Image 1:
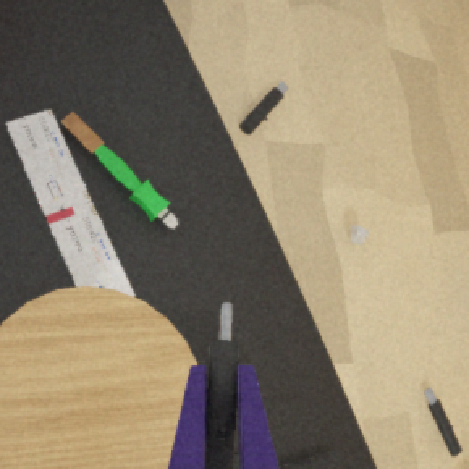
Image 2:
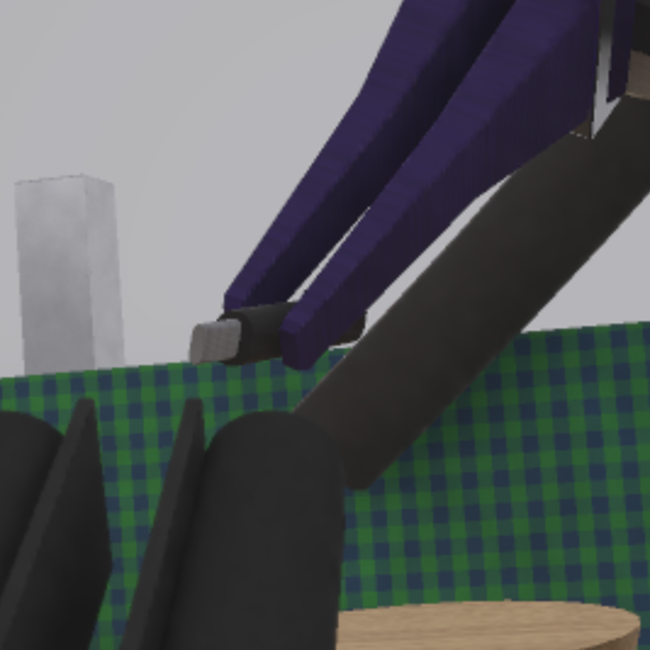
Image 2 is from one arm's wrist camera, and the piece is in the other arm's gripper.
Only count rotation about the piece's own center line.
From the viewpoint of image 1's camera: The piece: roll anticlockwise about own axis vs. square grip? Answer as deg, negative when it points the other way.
-6.0
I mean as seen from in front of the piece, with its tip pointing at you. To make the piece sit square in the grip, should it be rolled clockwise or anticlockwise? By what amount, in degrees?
6.0° clockwise
